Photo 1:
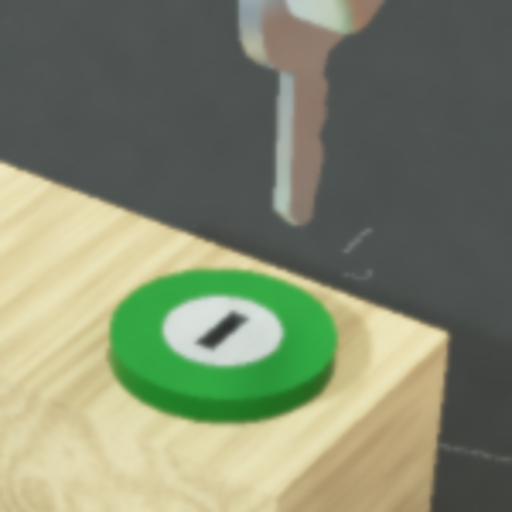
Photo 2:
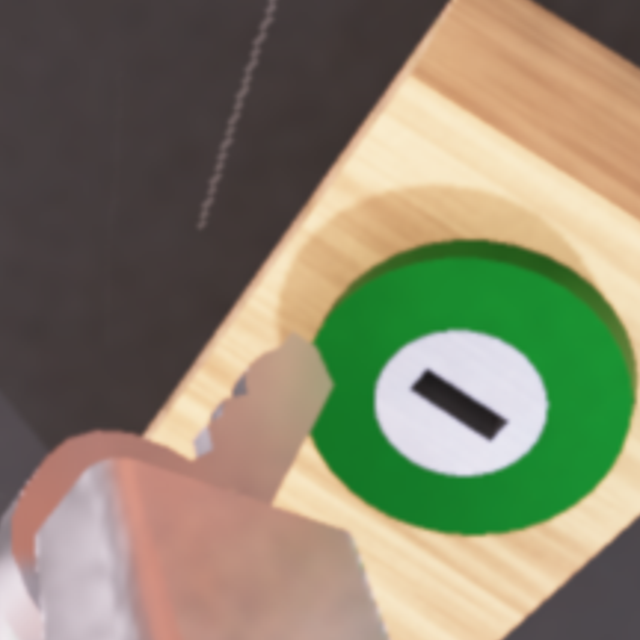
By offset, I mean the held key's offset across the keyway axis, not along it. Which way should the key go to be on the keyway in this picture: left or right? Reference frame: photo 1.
left
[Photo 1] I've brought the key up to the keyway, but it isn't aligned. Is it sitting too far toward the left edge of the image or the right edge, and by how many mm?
The right edge, 8.0 mm
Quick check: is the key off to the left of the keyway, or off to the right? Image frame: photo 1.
It's off to the right.
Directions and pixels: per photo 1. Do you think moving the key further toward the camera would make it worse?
No
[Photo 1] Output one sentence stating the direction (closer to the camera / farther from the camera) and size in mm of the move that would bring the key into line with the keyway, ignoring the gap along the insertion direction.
Move it 11.6 mm closer to the camera.
